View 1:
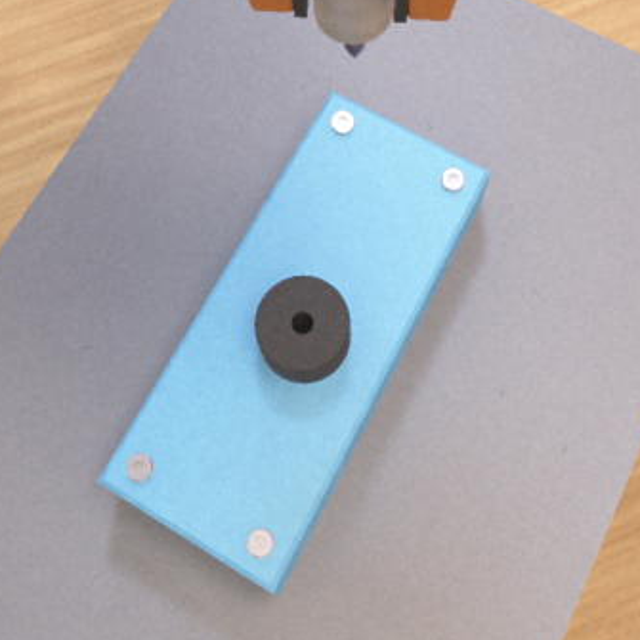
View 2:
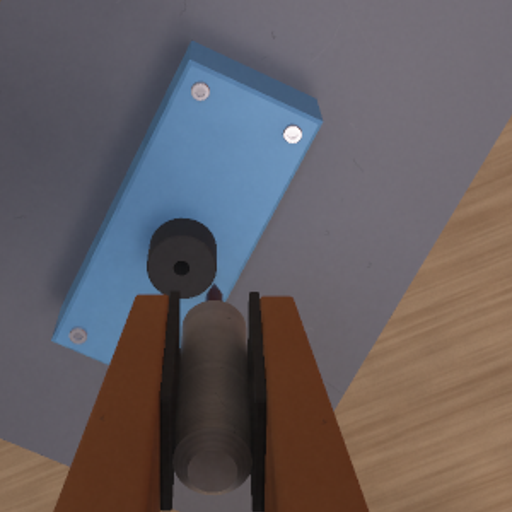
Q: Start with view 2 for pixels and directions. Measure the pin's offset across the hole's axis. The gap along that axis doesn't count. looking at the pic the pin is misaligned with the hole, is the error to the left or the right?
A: to the right
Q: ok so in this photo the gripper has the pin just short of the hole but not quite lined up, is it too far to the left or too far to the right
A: too far to the right
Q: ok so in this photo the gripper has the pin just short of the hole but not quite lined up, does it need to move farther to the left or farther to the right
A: farther to the left
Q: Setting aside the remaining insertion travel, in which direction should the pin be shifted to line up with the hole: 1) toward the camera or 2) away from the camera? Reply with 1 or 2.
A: 2
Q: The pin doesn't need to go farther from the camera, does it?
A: Yes, it does.
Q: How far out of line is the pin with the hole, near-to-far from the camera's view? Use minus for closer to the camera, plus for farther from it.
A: -25.5 mm
